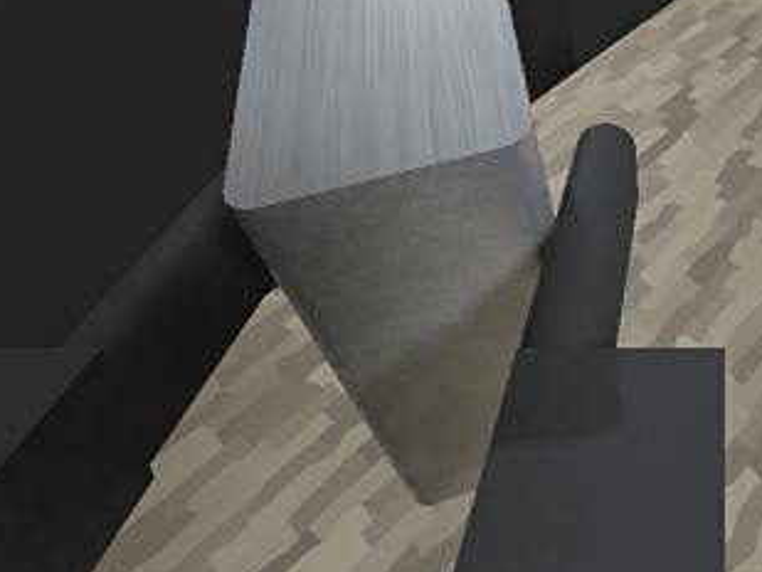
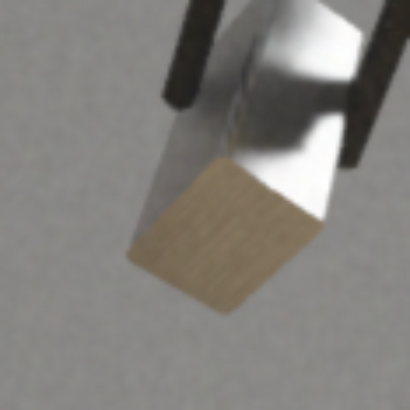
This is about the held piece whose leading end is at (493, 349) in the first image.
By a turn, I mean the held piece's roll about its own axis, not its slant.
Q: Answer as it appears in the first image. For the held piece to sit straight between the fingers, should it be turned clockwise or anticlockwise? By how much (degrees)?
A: clockwise, 18.7°
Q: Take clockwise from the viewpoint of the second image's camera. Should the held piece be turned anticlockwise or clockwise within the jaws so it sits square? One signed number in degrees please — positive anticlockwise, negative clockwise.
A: 18.7
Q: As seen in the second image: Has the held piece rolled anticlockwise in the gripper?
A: no
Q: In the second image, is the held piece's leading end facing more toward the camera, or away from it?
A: toward
